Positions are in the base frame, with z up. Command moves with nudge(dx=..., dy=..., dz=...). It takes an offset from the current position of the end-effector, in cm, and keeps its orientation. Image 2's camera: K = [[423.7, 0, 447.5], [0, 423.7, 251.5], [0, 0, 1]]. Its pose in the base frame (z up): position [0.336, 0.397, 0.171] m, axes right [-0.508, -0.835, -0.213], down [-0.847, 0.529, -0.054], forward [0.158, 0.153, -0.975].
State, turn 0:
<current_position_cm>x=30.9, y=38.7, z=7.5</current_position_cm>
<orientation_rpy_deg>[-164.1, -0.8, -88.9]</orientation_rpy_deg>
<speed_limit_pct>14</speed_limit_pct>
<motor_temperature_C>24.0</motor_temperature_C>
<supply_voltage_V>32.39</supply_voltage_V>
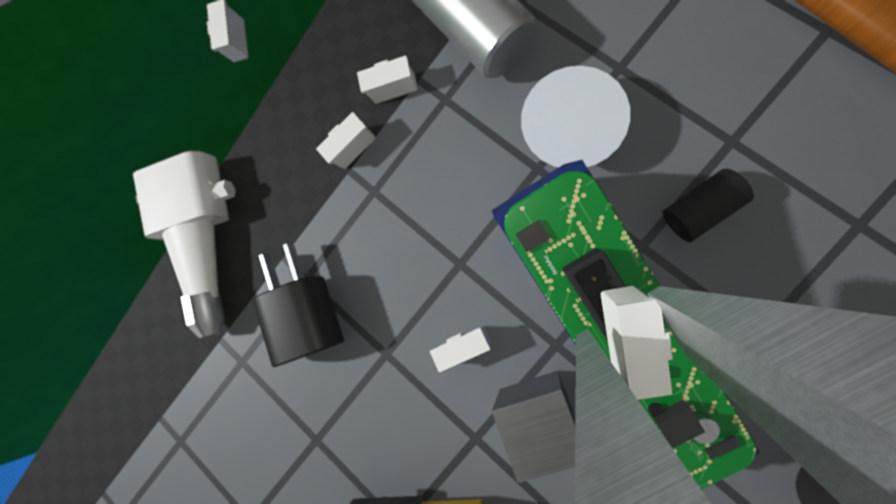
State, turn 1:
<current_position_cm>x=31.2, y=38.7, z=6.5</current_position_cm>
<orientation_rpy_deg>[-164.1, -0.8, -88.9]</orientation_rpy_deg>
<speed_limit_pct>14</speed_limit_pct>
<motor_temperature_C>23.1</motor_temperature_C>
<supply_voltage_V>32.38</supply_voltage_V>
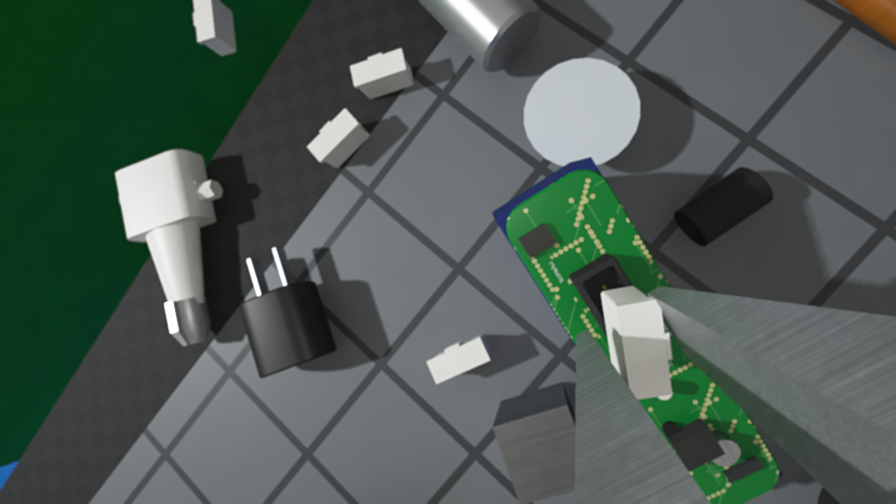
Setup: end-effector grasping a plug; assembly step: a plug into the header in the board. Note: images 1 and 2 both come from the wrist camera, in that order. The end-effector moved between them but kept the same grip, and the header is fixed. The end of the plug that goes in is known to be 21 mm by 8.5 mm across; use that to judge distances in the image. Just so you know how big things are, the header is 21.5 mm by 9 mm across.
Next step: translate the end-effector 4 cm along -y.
nudge(dx=0.0, dy=-4.0, dz=0.0)
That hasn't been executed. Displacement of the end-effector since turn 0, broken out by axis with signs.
x=0.3, y=0.0, z=-1.0
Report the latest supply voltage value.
32.38 V
